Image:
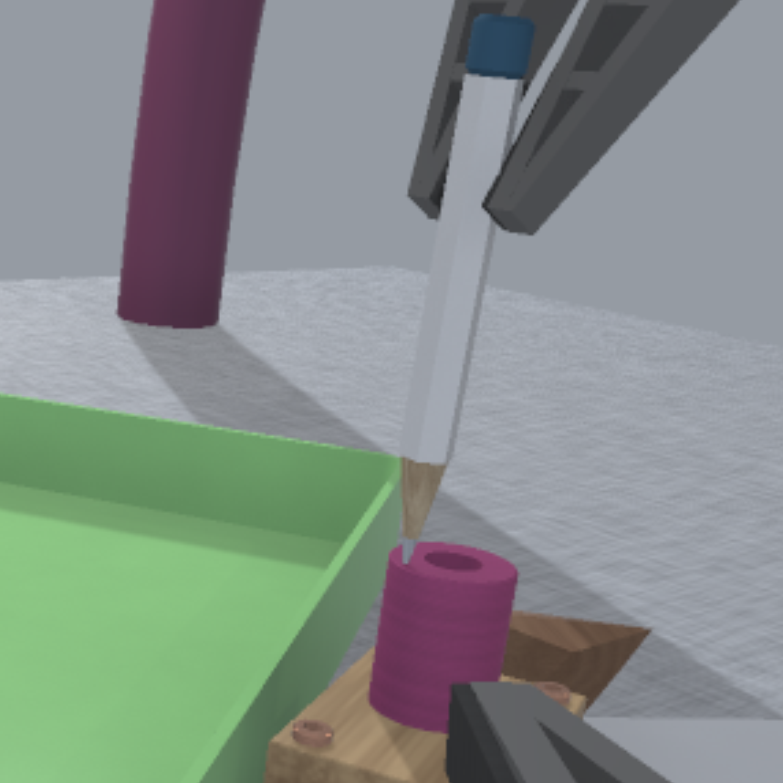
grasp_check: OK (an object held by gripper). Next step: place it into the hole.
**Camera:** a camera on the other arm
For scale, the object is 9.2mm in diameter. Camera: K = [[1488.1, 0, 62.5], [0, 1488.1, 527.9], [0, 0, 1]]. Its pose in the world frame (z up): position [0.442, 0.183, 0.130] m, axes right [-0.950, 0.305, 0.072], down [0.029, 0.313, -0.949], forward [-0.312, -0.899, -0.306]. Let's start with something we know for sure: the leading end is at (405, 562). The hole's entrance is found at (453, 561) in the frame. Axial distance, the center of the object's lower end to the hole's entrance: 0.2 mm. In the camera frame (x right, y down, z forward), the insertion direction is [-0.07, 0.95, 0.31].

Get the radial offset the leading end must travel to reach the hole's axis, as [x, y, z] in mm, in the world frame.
[-9.5, -0.2, 0.0]

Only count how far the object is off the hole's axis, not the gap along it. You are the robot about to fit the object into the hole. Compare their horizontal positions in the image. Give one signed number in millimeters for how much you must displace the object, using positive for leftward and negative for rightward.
-7.8 mm

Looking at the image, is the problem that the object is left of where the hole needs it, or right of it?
It's left of it.

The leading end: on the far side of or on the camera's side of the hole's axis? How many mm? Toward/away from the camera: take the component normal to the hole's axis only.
camera's side, 5.4 mm

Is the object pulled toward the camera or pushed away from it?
pulled

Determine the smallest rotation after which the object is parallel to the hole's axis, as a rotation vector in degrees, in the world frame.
[2, 1, 0]
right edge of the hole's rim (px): (483, 565)
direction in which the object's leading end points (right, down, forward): [-0.09, 0.94, 0.33]
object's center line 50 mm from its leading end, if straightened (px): (450, 267)
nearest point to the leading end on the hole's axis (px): (453, 560)
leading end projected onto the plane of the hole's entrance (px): (405, 563)
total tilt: 2.2 degrees
